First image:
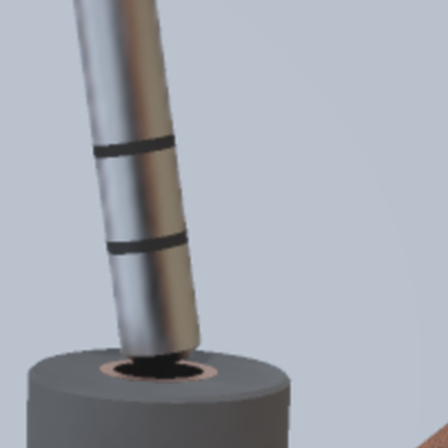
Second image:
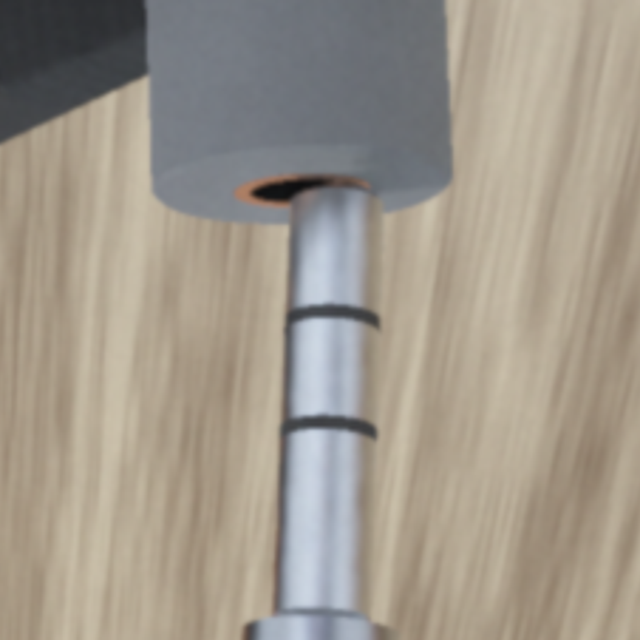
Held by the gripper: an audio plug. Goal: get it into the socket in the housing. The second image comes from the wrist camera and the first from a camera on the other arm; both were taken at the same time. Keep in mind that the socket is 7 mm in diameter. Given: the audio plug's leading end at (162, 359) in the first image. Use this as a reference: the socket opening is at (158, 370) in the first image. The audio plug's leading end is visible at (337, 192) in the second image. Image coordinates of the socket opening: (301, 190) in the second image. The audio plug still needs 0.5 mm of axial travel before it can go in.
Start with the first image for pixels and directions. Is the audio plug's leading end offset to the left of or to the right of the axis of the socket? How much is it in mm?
0 mm

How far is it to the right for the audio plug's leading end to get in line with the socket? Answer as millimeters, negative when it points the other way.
0

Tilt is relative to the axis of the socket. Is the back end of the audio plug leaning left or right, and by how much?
Left, 9.3°

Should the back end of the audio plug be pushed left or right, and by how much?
Right, 9.3°

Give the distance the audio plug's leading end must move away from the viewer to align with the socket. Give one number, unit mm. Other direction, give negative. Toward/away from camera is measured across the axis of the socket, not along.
-2

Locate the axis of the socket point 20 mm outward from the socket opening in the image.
(166, 111)

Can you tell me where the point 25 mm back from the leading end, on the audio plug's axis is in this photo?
(120, 41)

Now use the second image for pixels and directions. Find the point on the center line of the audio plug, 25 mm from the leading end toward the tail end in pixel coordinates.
(323, 555)

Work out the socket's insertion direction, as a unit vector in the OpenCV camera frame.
[-0.02, -0.99, 0.14]

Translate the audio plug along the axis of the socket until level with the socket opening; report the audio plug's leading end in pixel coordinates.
(337, 186)

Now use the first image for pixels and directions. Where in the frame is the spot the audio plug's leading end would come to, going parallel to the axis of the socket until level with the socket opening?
(162, 364)

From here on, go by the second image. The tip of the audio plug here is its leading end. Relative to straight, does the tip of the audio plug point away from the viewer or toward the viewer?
away

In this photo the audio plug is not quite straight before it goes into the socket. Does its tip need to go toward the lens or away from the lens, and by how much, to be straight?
Toward the lens, 8.3°

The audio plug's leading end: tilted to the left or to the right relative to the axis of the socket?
Right

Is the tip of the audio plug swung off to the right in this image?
Yes.
